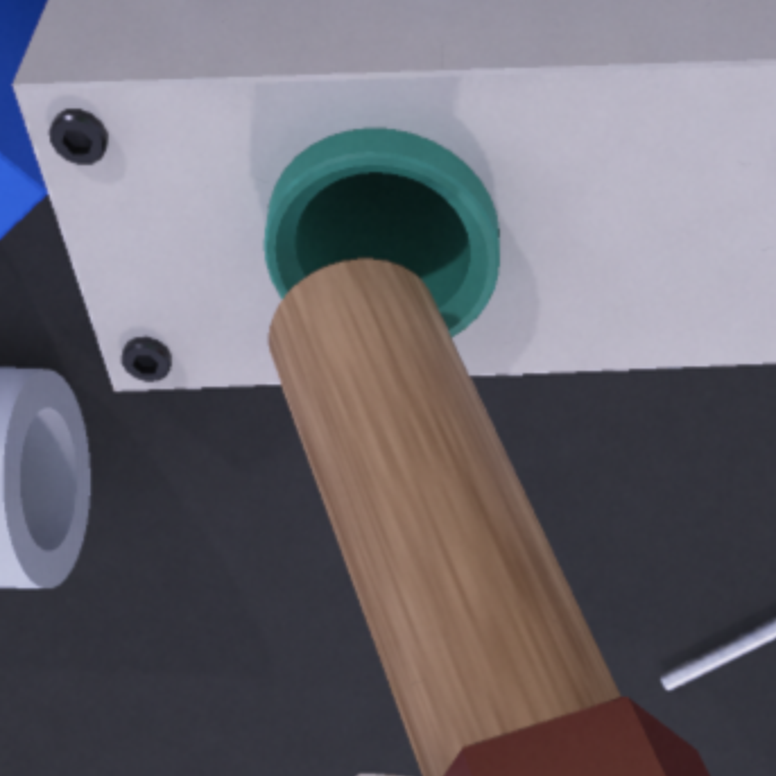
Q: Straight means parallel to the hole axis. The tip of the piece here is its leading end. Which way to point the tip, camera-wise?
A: Away from the camera.

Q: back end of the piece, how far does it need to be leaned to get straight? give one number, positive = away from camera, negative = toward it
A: -2°

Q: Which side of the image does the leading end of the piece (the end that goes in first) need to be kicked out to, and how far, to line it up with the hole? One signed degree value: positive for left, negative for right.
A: -18°

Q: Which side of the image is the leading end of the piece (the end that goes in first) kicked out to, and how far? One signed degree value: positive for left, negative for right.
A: 18°

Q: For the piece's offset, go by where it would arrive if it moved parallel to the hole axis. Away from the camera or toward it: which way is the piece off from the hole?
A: away

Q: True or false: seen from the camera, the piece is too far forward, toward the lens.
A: False

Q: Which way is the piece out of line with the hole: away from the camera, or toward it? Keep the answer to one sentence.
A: It is out of line away from the camera.

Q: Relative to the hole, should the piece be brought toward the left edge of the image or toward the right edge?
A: It should be brought toward the right edge.

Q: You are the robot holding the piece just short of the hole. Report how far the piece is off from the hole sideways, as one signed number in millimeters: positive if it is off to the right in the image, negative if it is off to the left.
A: -3 mm
